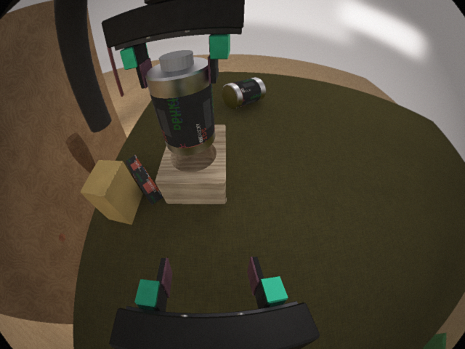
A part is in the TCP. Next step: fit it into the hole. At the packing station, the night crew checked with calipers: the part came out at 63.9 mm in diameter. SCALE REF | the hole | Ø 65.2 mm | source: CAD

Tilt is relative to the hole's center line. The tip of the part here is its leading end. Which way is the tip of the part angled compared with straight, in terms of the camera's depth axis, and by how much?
Away from the camera, 3°

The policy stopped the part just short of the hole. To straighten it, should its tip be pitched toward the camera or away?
Its tip should be pitched toward the camera.

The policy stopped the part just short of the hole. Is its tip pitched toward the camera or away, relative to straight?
Its tip is pitched away from the camera.
